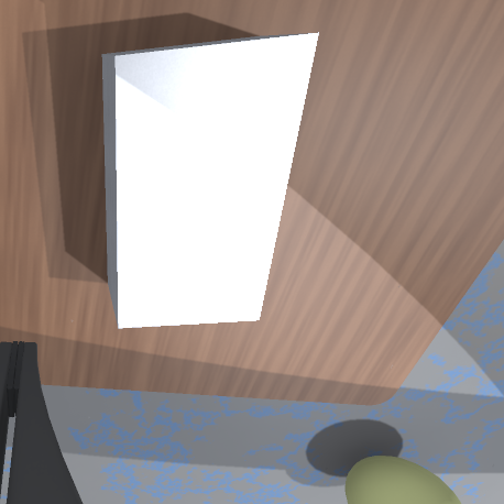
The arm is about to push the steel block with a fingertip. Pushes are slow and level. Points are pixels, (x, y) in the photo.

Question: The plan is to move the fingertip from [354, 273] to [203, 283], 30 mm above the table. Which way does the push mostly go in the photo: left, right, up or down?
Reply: left

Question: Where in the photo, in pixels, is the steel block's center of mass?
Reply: [183, 192]

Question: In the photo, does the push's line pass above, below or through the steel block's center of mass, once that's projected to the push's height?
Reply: Below it

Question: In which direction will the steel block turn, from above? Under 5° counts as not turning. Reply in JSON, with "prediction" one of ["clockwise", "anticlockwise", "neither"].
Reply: {"prediction": "clockwise"}
